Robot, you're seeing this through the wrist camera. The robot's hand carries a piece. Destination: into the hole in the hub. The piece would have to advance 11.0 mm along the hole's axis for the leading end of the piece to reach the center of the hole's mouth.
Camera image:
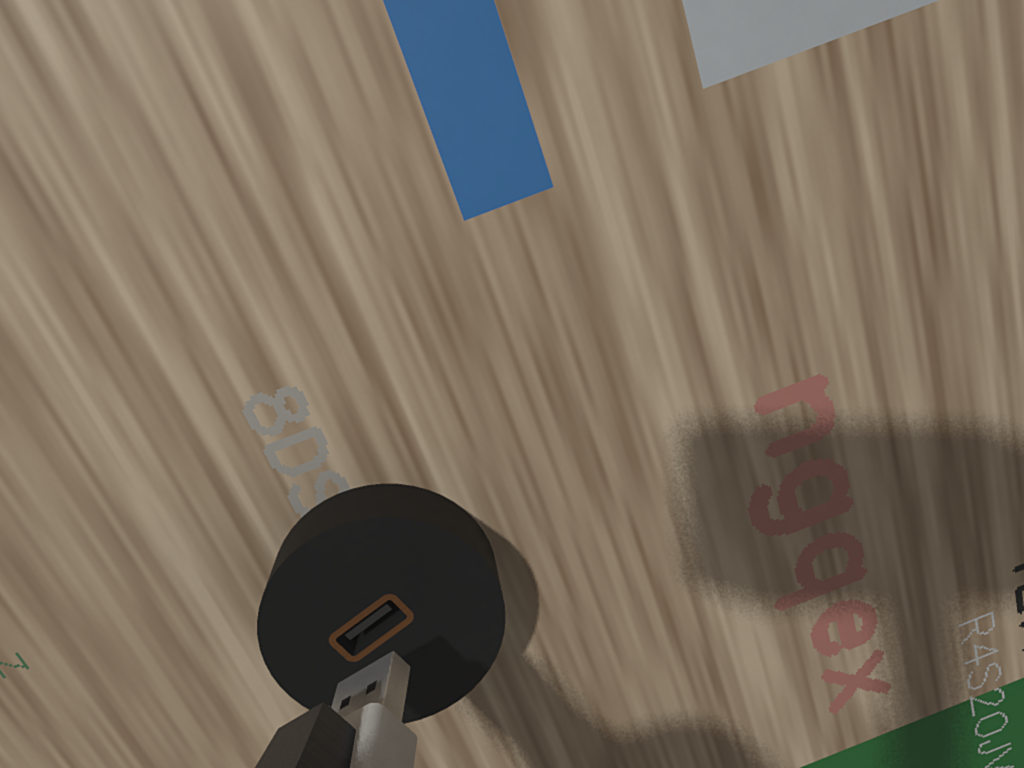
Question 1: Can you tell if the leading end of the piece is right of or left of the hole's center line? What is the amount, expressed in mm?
1 mm right
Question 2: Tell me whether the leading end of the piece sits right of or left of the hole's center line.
Right
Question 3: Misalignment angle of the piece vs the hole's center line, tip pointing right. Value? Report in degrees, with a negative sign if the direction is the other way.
6
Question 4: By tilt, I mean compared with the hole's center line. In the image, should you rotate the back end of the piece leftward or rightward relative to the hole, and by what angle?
Rightward, 6°
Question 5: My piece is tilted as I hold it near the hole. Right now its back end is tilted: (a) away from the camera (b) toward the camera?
a
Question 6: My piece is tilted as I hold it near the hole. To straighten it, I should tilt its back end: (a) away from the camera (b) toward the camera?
b
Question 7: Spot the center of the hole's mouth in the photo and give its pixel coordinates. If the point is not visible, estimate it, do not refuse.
(371,628)
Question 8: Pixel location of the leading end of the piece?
(374,674)
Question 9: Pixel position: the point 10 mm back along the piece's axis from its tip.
(362,727)
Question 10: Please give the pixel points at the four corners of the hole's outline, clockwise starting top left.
(334,639), (389,598), (408,616), (353,657)
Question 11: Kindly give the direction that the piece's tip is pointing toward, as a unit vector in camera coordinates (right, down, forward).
[-0.01, -0.40, 0.92]
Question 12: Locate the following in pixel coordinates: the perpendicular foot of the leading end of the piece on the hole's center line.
(367,671)
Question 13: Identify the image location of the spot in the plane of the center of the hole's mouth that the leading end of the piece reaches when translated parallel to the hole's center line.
(377,631)
